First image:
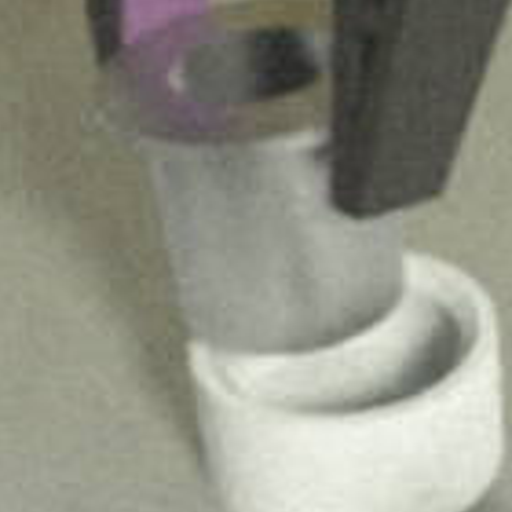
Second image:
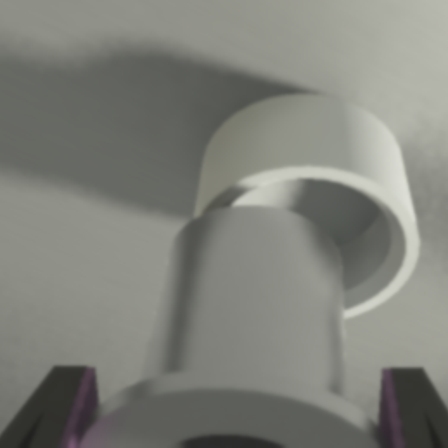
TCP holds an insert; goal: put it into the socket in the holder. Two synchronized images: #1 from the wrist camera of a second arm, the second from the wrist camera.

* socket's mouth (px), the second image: (304, 252)
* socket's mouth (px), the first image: (341, 331)
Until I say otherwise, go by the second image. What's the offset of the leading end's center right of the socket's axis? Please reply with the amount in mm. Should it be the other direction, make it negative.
-7.6
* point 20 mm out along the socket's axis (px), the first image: (324, 181)
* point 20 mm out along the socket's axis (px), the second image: (308, 375)
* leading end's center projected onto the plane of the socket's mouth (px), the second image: (255, 254)
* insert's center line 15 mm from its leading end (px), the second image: (246, 359)
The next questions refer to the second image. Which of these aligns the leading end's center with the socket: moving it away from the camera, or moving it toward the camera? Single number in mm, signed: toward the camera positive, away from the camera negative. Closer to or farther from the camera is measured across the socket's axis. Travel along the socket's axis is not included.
0.6
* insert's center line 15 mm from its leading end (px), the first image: (274, 180)
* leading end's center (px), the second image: (255, 266)
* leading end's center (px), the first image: (293, 291)
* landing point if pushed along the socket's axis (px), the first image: (295, 308)
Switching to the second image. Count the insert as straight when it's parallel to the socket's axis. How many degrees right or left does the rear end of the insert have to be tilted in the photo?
2° right.
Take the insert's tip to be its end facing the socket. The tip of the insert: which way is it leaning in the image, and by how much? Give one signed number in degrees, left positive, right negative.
-2°
